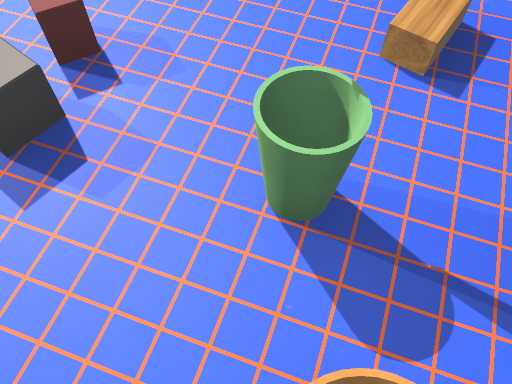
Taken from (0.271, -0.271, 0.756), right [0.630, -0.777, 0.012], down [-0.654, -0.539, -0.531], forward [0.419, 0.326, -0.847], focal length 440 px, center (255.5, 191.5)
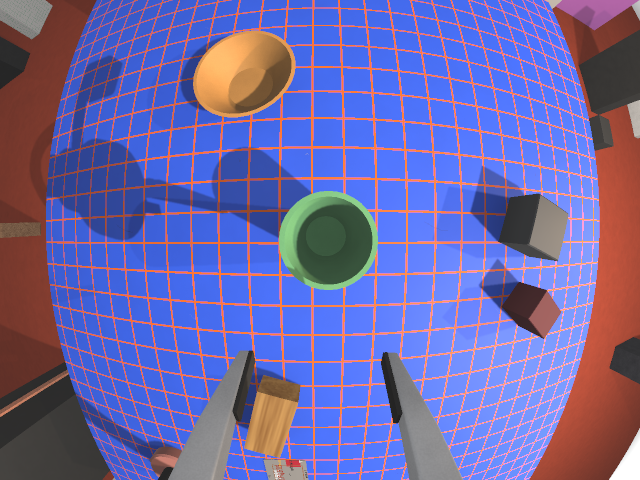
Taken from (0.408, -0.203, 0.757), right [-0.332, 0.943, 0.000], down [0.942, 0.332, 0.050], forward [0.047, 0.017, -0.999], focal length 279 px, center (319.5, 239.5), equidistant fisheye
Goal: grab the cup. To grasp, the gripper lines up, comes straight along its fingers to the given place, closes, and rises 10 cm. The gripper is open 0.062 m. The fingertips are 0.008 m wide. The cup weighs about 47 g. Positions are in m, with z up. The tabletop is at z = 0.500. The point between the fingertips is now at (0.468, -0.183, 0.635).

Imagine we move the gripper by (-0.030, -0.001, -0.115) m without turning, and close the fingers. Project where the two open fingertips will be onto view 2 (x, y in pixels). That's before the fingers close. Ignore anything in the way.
(293, 265) and (365, 266)

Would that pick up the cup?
No.

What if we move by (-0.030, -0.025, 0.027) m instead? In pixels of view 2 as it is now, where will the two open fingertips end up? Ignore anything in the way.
(198, 297) and (365, 302)

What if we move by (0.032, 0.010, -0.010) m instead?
(260, 398) and (370, 400)
